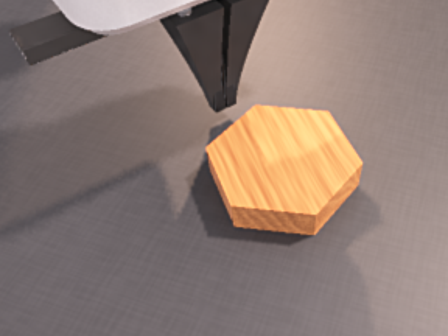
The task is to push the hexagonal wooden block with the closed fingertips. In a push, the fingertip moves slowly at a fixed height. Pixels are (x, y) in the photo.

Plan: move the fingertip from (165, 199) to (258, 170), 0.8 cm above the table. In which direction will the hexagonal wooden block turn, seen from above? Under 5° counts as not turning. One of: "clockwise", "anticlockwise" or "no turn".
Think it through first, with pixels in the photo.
In the photo, it goes mostly right.
The center of mass is at (283, 166).
The push's line passes through the center of mass.
Pushing right, through the center of mass, slides it with almost no turn.
Answer: no turn
